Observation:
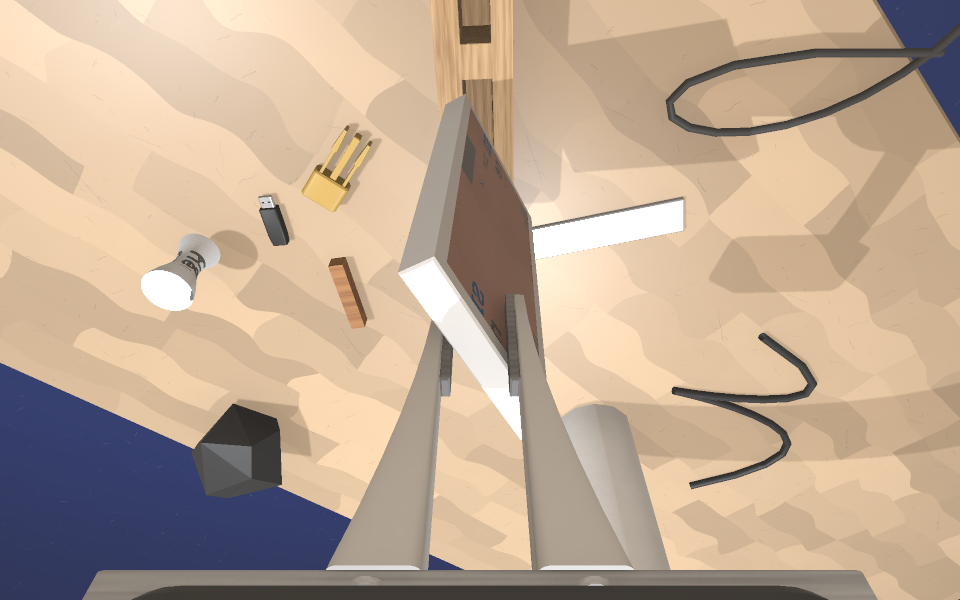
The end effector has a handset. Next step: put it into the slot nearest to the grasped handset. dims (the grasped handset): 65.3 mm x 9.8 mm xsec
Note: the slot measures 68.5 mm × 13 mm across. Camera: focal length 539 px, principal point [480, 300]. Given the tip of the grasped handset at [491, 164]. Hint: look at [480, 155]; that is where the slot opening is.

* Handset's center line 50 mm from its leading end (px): [488, 215]
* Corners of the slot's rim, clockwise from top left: [462, 80], [492, 79], [495, 220], [470, 221]
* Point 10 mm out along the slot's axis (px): [480, 164]
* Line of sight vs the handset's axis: 22°
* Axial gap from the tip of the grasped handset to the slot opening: 12 mm
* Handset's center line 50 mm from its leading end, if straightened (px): [493, 215]
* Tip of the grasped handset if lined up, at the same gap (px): [480, 165]
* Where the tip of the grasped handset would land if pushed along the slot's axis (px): [490, 154]
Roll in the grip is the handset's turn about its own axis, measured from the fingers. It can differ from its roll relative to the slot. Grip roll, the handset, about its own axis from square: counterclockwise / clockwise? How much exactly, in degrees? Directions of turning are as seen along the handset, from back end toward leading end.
Counterclockwise, 28°
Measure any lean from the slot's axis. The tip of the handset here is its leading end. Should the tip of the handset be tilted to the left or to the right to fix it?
The tip should be tilted to the left.
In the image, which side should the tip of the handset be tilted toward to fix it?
Left
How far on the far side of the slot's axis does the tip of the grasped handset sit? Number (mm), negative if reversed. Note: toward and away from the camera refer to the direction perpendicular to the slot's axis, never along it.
0
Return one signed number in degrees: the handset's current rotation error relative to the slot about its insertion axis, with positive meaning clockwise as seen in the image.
-26
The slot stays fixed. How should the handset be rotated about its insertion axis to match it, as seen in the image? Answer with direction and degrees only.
clockwise 26 degrees
